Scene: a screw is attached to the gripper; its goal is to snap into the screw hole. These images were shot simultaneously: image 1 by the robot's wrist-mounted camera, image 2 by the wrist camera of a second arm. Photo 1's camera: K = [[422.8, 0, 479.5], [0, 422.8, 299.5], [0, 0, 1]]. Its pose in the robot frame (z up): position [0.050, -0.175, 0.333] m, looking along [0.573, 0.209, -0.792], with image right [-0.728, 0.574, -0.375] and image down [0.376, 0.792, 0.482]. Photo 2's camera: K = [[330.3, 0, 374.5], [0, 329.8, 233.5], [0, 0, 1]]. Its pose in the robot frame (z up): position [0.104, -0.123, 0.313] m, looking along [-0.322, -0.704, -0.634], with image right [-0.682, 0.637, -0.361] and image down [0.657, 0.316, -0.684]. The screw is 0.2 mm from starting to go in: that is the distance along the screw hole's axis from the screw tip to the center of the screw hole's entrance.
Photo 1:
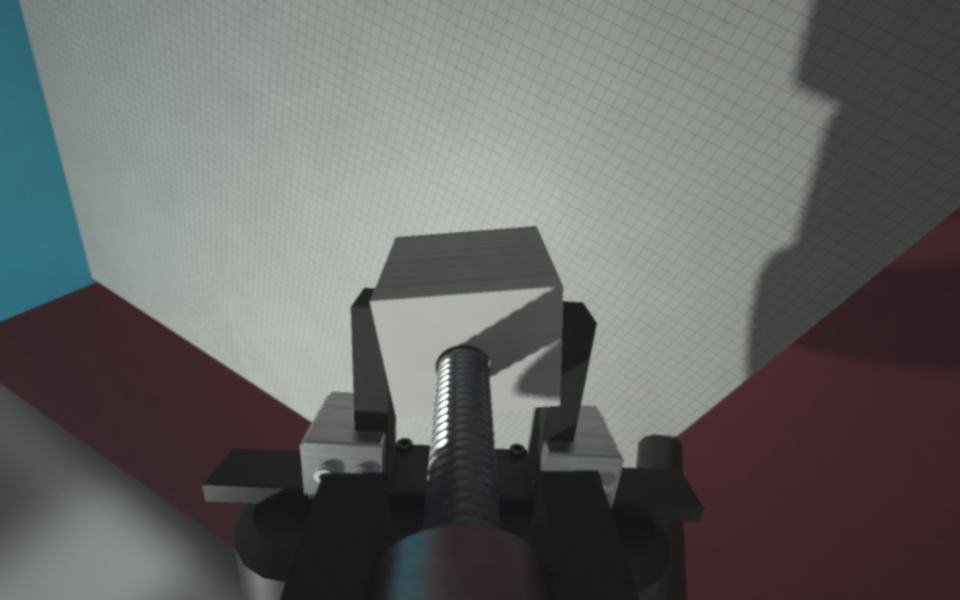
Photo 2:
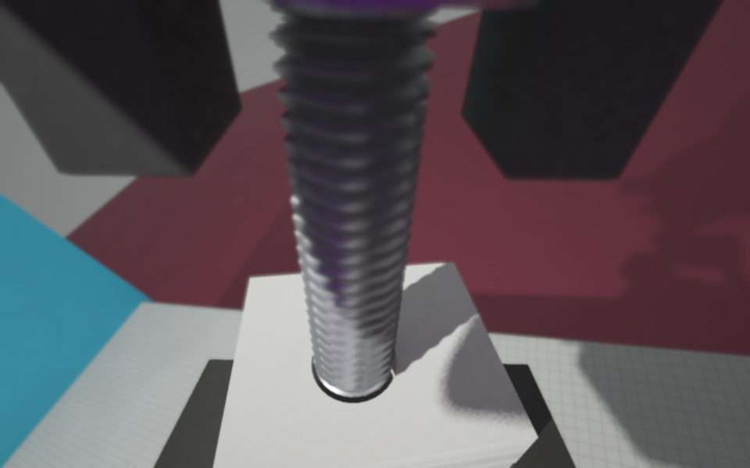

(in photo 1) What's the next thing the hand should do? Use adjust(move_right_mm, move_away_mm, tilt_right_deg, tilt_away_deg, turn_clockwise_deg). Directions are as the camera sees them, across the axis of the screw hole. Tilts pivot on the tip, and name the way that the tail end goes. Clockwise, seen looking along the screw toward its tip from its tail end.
adjust(0.1, -0.1, 0, 0, 0)
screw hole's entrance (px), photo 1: (463,367)
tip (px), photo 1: (463,368)
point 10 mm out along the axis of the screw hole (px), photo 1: (463,404)
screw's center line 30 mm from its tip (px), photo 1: (462,515)
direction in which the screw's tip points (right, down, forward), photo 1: [-0.03, -0.49, 0.87]
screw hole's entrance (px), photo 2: (354,359)
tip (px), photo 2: (354,359)
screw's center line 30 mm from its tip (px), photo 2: (354,124)
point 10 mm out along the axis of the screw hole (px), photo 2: (354,309)
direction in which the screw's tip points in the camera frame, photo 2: [-0.04, 0.78, 0.62]
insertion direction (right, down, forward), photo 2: [-0.04, 0.78, 0.62]
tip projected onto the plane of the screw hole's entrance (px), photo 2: (354,360)
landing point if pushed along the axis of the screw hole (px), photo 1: (463,368)
